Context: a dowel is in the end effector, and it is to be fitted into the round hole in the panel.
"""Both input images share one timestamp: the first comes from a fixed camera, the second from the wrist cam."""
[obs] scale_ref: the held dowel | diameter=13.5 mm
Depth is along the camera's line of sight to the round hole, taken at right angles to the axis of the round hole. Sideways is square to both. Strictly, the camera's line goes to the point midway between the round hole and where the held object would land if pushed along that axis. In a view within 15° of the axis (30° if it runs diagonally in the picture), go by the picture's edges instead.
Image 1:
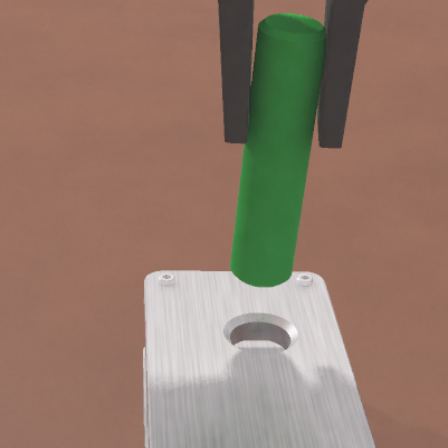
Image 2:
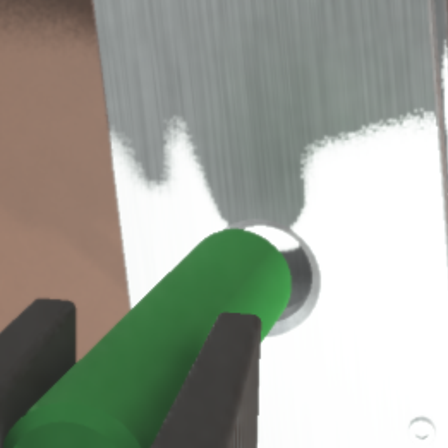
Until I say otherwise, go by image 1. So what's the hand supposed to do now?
Tilt the dowel's tail end 3 degrees left, pivoting on its tip. Move the dowel 1.2 mm right and 7.5 mm farther from the camera. Then push it straight in.
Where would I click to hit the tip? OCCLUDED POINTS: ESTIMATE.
(260, 273)
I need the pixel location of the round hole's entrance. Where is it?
(260, 332)
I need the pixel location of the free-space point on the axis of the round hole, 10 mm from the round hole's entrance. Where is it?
(264, 296)
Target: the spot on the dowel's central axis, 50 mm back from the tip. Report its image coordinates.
(289, 56)
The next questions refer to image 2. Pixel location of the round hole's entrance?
(259, 279)
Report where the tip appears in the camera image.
(240, 278)
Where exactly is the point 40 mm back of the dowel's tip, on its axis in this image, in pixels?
(133, 405)
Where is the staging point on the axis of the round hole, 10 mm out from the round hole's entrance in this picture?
(244, 304)
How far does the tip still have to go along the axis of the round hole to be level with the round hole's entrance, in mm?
20.3 mm
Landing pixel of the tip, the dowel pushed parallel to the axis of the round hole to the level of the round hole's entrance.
(271, 228)
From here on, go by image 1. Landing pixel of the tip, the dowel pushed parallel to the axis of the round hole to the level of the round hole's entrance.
(254, 350)
